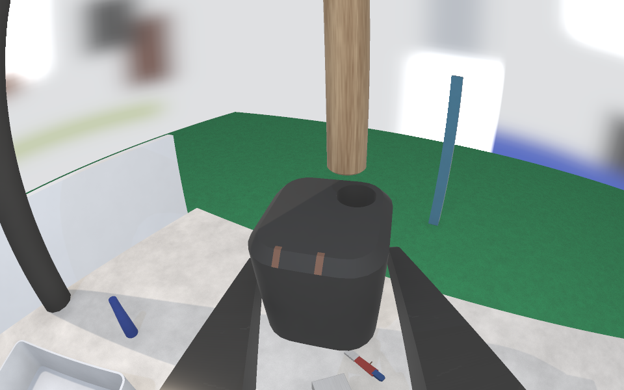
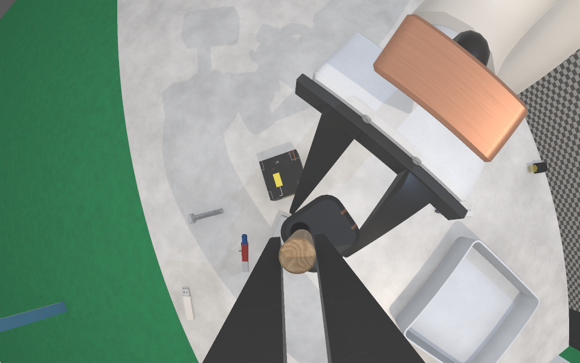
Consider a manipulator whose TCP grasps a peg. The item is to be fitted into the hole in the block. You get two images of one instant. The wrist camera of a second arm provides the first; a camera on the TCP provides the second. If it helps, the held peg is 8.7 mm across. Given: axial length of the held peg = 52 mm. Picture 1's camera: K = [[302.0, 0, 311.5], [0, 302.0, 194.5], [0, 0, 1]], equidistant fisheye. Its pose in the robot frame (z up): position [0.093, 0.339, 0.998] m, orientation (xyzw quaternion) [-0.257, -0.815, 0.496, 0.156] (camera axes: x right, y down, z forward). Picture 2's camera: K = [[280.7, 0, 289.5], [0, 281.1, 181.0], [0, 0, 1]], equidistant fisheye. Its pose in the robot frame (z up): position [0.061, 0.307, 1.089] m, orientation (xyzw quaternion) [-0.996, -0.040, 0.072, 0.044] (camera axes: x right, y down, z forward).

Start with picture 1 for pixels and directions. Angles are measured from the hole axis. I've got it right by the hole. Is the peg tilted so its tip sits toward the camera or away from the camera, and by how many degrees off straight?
Tip toward the camera, 2°
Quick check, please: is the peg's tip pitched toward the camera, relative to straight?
Yes
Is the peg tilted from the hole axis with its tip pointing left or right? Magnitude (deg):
1 deg left
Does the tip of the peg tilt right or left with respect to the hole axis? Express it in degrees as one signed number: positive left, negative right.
1
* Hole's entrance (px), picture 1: (356, 195)
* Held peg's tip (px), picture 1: (346, 167)
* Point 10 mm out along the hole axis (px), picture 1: (357, 156)
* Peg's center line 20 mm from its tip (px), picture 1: (347, 77)
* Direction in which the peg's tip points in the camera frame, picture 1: [0.04, 0.85, 0.53]
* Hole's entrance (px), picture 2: (300, 232)
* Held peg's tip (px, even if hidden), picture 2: (301, 239)
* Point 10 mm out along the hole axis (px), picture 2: (300, 233)
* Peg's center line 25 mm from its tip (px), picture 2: (300, 245)
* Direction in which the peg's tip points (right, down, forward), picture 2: [0.06, 0.13, 0.99]
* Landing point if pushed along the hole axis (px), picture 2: (301, 238)
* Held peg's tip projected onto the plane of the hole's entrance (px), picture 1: (346, 192)
